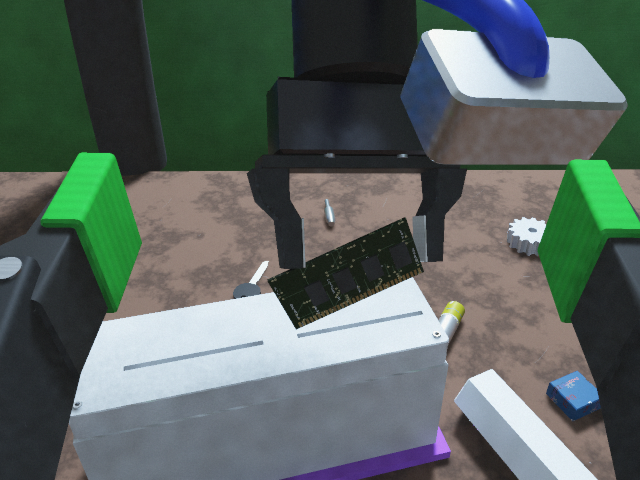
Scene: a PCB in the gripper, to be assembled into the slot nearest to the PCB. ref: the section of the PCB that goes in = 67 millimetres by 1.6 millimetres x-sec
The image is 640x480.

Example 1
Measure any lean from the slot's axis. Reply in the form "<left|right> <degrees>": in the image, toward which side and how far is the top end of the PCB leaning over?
left 18

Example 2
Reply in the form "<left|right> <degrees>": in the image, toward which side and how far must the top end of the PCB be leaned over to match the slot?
right 18

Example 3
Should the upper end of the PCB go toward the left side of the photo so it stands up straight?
No

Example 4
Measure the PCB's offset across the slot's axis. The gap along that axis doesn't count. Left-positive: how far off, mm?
1.2 mm

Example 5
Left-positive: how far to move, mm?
-1.2 mm

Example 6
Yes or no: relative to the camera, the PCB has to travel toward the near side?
No

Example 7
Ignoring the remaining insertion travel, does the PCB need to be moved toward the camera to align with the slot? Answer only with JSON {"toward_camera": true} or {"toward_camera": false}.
{"toward_camera": false}

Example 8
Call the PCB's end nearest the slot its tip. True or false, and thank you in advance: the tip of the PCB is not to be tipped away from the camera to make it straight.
True

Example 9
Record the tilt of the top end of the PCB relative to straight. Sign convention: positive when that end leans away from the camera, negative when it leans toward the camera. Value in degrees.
-7°
